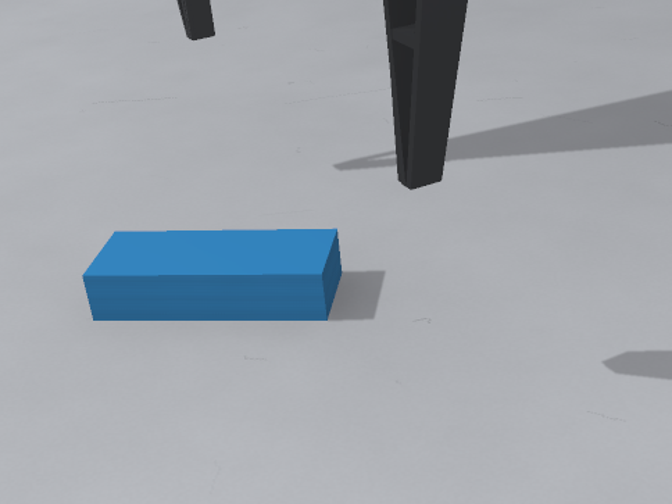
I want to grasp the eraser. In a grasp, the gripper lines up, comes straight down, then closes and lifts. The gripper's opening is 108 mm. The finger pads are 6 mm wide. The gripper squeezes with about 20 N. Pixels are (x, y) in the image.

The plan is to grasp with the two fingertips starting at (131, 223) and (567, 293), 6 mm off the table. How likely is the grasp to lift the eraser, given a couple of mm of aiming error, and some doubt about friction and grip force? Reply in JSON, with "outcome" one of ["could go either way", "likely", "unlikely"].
{"outcome": "unlikely"}
